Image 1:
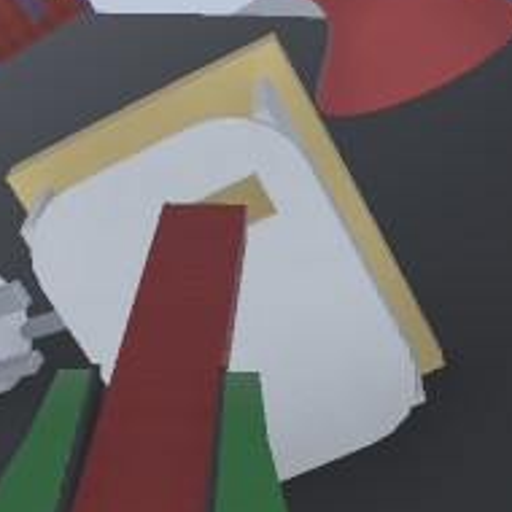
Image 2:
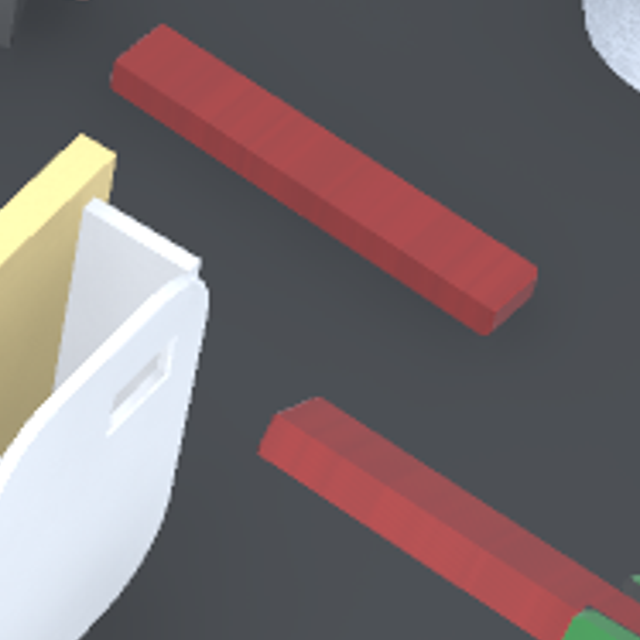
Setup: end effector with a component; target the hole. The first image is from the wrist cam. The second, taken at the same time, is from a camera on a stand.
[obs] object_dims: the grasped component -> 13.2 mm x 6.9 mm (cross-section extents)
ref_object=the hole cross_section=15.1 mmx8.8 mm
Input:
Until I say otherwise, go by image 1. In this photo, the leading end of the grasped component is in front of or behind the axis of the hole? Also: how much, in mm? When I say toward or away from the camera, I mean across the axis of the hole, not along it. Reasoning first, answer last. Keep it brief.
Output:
Image 1: tip at (205, 221), hole at (229, 212)
Image 2: tip at (284, 422), hole at (141, 386)
Let g be the gap along the axis, d the offset away from image 1's camera, and s the offset to the right in image 1
s ≈ -3.9 mm
In image 1 it looks 1.8 mm out along the axis: 0.4 g + 0.92 d + 0.02 s = 1.8
In image 2 it looks 20.1 mm out along the axis: 0.96 g + 0.09 d + 0.28 s = 20.1
Solving: g = 22.8 mm, d = -7.9 mm
Final answer: in front, 7.9 mm
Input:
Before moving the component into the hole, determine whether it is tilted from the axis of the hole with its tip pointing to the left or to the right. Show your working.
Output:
Tip at (205, 221)
50 mm back along its center line: (168, 392)
If it were straight, that would be at (183, 387)
The difference has a component of 14.9 px to the left
At about 8.08 px/mm, that's 14.9 / 8.08 = 1.8 mm
Its back end leans asin(1.8 / 50) = 2° that way, so its tip points to the right
Final answer: right
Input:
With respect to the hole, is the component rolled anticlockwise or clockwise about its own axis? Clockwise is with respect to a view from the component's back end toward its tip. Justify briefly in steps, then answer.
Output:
Across its tip, its midline runs from (169, 220) to (241, 222)
Matched to the hole, that would run from (174, 235) to (237, 206)
So it's rolled about 28° clockwise
Final answer: clockwise
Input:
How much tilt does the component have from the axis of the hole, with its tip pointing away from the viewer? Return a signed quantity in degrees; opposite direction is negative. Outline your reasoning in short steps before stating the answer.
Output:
If it were straight, the component would be seen about 24° from end-on
It's seen about 26° from end-on
Its back end leans 26 - 24 = 2° away from the viewer, so its tip points toward the viewer
Final answer: -2
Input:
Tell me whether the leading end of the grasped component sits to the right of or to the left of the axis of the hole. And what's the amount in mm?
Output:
left, 3.9 mm
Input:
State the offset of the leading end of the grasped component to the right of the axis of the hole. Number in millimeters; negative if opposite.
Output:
-3.9
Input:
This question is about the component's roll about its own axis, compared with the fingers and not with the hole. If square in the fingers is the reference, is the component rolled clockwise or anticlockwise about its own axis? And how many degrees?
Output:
0°
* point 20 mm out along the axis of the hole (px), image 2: (253, 455)
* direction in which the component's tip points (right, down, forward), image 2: [-0.73, -0.53, 0.44]
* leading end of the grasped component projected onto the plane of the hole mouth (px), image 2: (154, 342)
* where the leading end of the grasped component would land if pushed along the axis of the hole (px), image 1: (212, 169)
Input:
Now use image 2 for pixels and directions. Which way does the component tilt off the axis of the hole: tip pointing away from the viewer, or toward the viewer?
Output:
away
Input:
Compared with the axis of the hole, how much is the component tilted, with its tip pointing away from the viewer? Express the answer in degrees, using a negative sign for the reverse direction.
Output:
2
